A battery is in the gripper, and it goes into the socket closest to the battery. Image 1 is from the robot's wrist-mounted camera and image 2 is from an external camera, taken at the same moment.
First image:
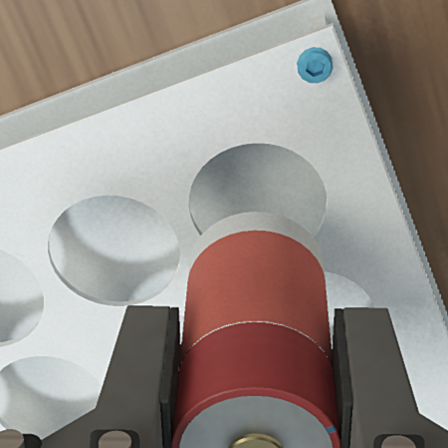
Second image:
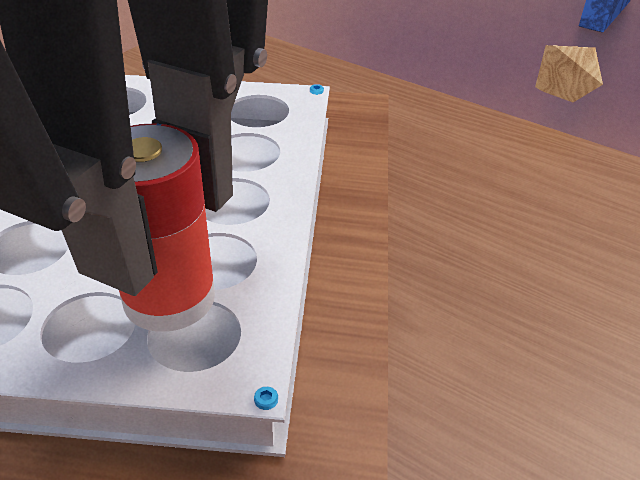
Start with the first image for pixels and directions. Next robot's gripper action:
Shift the battery 7.3 mm to the near side. Then slide it straight in.
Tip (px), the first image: (256, 268)
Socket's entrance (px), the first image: (257, 204)
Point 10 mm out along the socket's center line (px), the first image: (257, 231)
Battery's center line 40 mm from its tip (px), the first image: (255, 409)
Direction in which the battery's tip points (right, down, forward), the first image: [0.05, -0.54, 0.84]
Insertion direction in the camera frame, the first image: [0.05, -0.54, 0.84]
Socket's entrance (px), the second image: (194, 334)
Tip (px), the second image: (169, 297)
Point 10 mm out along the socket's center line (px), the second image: (190, 310)
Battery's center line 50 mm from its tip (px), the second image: (142, 151)
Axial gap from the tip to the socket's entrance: 11.7 mm
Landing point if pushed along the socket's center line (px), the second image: (174, 324)
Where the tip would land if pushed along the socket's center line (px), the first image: (256, 235)
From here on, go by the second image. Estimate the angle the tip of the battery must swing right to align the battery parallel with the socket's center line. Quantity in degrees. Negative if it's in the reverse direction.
0
